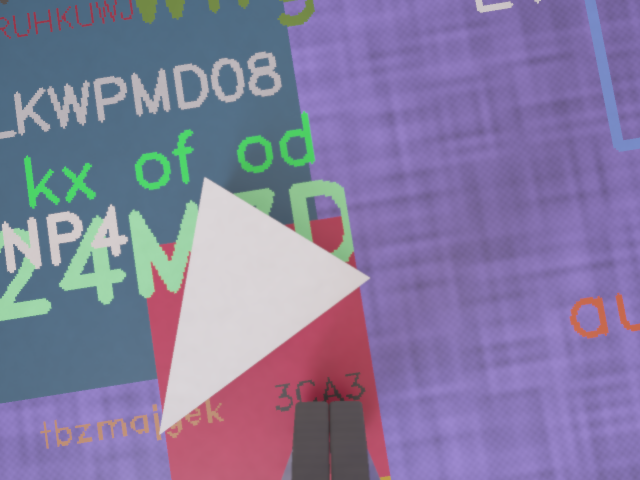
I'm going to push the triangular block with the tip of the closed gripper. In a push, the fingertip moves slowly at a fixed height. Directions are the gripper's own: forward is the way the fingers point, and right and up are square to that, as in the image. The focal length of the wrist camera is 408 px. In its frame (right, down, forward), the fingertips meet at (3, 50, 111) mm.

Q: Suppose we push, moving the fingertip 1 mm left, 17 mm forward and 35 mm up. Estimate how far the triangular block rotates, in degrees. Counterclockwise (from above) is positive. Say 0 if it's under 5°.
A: 31
